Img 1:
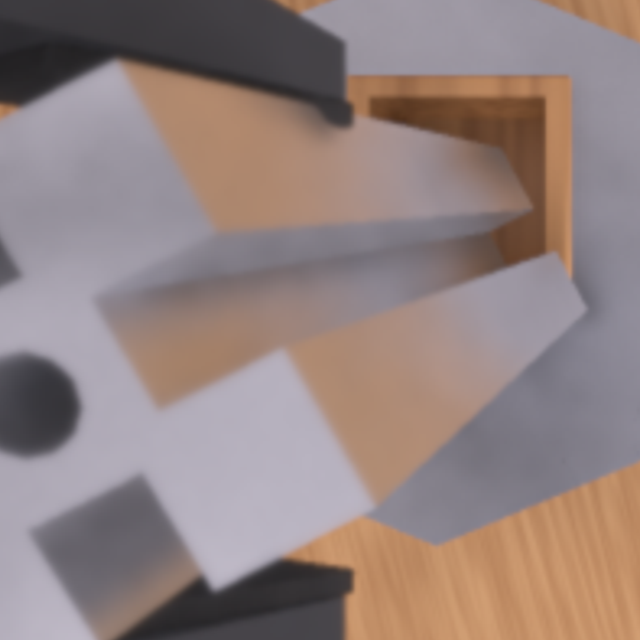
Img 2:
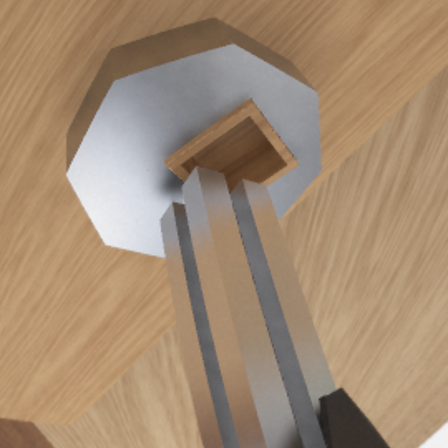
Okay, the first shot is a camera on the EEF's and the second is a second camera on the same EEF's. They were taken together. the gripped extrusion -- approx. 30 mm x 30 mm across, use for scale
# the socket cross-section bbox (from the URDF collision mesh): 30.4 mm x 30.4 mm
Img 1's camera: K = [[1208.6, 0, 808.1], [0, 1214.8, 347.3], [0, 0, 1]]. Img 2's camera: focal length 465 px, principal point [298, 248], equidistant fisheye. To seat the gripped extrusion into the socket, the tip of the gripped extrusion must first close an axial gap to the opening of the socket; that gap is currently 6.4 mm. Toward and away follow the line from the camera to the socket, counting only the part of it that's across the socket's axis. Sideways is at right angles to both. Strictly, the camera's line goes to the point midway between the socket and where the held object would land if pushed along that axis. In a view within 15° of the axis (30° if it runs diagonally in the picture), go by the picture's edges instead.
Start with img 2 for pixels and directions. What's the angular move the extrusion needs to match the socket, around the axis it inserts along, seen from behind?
27.1 degrees clockwise

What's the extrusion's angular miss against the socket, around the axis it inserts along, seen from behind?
27.1 degrees counterclockwise

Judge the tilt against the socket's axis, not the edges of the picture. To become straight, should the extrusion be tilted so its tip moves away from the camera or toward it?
It should be tilted so its tip moves away from the camera.

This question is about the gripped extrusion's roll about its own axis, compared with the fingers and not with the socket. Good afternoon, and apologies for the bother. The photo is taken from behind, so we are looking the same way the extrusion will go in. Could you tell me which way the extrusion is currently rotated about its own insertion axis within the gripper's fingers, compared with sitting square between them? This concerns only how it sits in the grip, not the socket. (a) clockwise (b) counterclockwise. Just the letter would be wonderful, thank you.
b

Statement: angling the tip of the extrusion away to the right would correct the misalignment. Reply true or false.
false

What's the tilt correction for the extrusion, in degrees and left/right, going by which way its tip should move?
5.8° left

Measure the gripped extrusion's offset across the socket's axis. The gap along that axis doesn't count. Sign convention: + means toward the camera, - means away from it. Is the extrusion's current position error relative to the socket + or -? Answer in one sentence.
The error is -.

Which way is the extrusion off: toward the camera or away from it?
Away from the camera, 7.1 mm.

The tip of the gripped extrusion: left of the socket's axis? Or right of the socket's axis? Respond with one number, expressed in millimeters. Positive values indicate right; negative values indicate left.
-13.7

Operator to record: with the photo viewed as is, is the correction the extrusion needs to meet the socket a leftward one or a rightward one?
Rightward

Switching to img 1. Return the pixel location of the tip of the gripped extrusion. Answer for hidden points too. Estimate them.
[464, 271]

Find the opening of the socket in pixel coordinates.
[457, 185]

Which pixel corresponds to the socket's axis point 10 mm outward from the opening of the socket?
[441, 177]

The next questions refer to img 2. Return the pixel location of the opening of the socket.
[236, 164]

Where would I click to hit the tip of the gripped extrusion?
[212, 202]

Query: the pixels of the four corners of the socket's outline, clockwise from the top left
[180, 165], [249, 115], [287, 165], [225, 207]

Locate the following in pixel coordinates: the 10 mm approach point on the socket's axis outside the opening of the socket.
[243, 181]

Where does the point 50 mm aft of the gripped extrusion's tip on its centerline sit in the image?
[242, 321]

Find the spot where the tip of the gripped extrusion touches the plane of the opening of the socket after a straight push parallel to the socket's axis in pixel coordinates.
[208, 191]

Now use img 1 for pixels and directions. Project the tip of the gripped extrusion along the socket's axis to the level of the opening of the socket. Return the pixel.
[474, 273]
